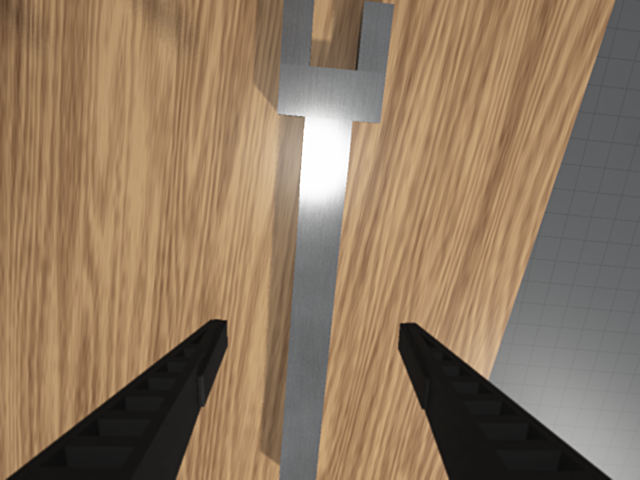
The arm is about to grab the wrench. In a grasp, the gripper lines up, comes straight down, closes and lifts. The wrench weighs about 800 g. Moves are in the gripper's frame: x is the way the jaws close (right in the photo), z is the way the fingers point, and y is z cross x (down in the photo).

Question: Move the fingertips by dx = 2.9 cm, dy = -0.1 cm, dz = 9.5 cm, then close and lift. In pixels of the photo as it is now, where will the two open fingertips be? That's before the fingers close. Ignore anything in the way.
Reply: (311, 251) and (414, 253)

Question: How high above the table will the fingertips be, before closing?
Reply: 0.3 cm

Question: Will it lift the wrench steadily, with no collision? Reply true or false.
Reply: false

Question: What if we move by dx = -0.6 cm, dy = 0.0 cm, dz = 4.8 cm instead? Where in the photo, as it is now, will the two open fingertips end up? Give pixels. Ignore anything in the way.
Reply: (235, 282) and (364, 285)

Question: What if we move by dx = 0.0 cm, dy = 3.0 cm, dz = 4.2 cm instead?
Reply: (247, 348) and (375, 350)

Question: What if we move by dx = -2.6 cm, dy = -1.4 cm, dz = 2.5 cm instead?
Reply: (172, 269) and (323, 272)

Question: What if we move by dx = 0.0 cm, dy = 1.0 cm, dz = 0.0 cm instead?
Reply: (228, 358) and (396, 360)

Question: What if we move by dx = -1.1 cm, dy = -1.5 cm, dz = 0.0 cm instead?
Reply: (193, 291) and (369, 294)

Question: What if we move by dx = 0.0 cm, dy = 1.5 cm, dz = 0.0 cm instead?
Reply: (229, 371) and (395, 373)

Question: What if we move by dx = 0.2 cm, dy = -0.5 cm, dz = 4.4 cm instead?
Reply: (251, 275) and (383, 278)

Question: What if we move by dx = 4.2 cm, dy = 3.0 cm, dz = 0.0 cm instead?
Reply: (345, 409) and (504, 411)
